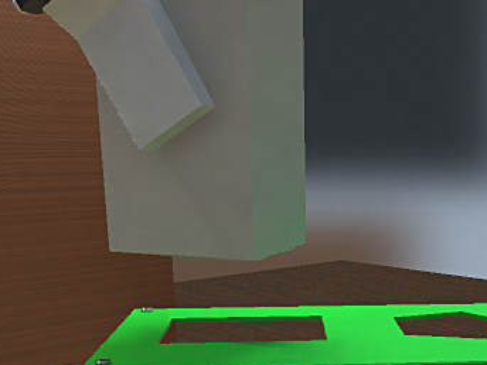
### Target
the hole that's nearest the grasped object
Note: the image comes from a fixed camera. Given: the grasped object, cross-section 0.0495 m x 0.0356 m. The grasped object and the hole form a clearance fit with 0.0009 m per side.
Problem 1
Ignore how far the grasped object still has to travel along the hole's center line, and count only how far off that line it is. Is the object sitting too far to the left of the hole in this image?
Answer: Yes
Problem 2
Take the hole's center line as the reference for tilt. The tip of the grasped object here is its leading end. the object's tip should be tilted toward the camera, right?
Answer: yes
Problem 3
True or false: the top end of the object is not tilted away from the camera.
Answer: True
